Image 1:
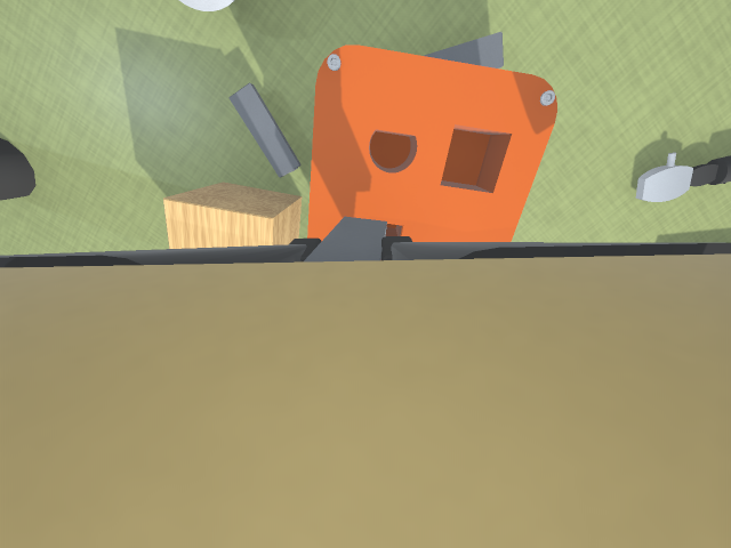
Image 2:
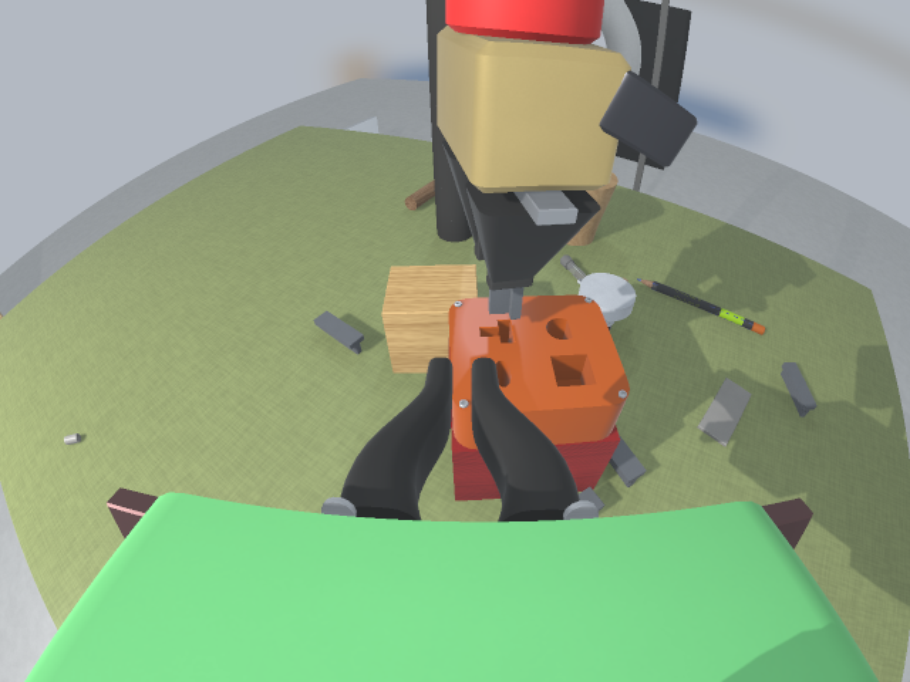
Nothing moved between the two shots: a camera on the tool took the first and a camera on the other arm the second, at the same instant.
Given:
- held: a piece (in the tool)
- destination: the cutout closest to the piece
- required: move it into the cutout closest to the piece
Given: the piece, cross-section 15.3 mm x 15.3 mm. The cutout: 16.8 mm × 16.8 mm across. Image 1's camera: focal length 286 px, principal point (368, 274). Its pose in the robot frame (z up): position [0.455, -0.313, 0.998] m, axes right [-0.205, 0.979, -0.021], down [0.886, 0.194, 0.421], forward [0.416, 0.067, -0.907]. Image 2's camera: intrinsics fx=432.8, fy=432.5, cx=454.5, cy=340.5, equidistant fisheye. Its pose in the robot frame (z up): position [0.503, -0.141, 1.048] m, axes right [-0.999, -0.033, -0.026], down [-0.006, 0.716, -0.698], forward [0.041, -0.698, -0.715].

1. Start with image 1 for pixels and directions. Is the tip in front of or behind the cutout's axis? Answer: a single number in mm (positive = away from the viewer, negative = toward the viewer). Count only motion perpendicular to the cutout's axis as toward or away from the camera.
-4.3
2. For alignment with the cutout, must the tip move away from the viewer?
Yes
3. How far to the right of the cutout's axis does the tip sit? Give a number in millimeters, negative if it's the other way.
-5.2
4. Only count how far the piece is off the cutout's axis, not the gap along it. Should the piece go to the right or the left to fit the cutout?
It should go to the right.
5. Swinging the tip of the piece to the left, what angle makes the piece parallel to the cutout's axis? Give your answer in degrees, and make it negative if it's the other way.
+5
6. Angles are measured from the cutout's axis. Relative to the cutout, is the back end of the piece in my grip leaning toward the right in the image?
No
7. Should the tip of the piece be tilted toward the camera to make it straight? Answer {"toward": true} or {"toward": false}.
{"toward": true}
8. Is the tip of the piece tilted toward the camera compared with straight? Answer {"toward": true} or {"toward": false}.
{"toward": false}
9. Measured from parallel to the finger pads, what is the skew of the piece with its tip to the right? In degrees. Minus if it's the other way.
+5
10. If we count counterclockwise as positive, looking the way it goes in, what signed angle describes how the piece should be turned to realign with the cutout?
-3°
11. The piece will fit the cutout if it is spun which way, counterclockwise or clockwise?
clockwise
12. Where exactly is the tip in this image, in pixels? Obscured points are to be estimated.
(364, 239)
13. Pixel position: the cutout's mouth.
(377, 243)
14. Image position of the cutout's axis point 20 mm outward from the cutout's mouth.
(377, 262)
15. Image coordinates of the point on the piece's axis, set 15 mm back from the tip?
(358, 252)
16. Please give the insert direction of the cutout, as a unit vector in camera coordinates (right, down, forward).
[0.02, -0.42, 0.91]
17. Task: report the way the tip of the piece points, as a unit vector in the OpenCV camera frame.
[0.10, -0.38, 0.92]
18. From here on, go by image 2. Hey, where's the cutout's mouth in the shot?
(496, 331)
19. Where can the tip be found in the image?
(503, 311)
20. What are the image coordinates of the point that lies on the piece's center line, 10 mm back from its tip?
(504, 295)
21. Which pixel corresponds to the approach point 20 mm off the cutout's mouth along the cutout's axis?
(498, 302)
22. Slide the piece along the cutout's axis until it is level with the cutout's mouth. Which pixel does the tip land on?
(502, 323)
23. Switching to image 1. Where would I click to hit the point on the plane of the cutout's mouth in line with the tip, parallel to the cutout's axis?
(364, 232)
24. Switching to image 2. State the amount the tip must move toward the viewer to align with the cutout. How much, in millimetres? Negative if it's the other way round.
+6.1
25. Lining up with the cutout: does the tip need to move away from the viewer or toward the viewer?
Toward
